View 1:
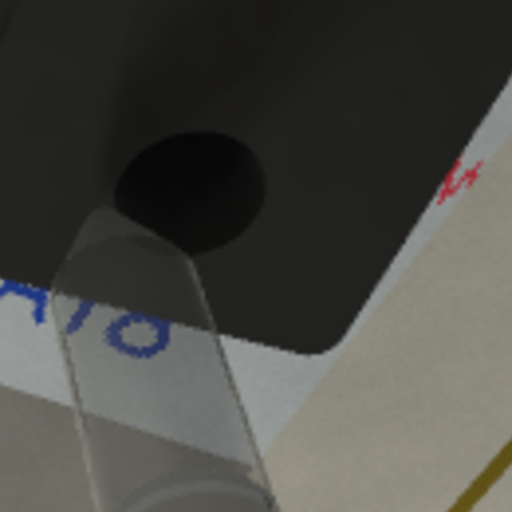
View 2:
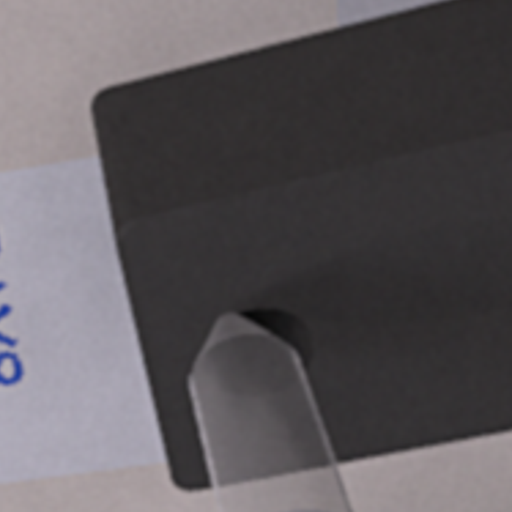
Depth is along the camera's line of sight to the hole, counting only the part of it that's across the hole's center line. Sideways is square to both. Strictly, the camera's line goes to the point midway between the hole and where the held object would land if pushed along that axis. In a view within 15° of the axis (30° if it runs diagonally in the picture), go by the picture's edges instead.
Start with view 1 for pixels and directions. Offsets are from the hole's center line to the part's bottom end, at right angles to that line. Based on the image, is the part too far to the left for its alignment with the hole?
Yes

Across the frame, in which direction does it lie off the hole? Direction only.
left

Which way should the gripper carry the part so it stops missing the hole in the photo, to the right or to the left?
It should carry it to the right.
